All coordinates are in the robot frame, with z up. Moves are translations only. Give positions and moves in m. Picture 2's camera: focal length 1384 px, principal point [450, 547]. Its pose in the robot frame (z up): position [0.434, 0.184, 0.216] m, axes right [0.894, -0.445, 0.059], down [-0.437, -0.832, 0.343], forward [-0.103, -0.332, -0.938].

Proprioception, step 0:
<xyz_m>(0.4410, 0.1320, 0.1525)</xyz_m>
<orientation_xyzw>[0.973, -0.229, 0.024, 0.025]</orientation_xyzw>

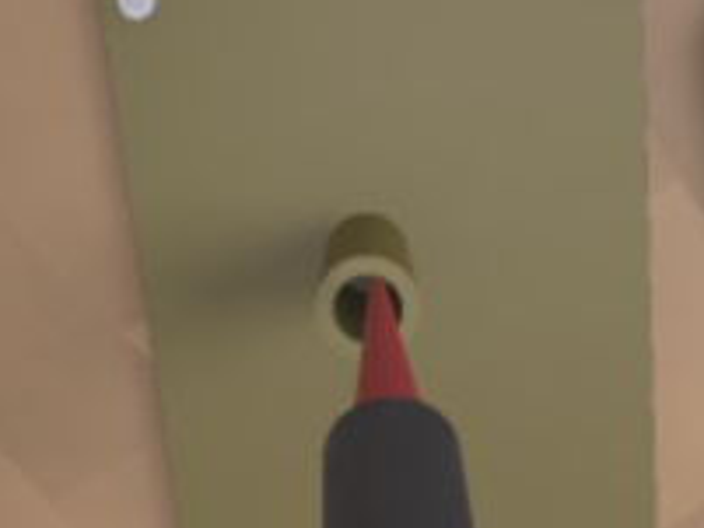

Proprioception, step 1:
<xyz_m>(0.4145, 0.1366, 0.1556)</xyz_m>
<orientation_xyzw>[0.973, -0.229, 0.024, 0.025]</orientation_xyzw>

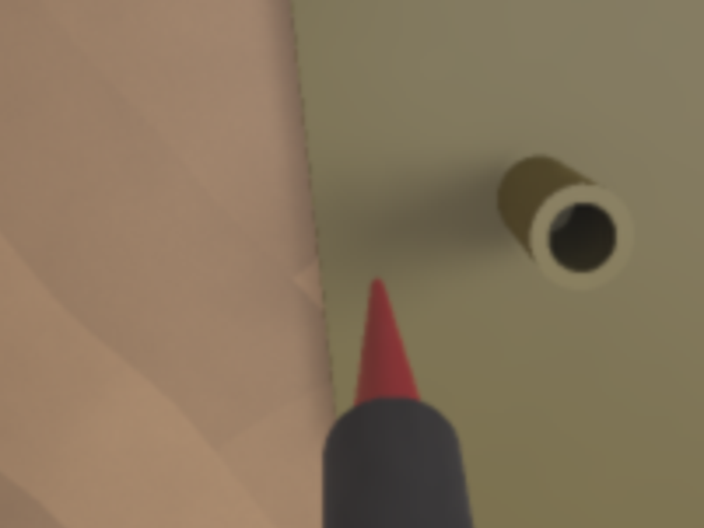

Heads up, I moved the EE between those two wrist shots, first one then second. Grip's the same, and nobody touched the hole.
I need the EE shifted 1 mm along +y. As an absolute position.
(0.4145, 0.1376, 0.1556)

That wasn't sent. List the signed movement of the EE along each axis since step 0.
(-0.0265, 0.0046, 0.0031)

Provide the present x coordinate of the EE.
0.4145
